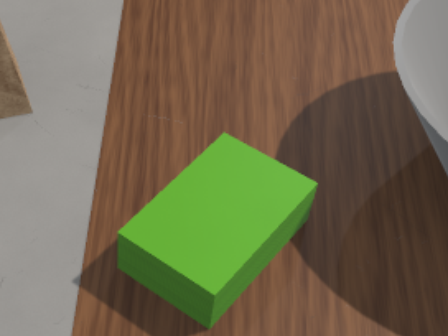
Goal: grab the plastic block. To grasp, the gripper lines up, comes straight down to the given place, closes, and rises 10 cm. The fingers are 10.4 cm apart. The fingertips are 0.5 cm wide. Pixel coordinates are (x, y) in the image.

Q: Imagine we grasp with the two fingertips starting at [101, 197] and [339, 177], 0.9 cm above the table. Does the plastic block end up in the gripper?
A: No.
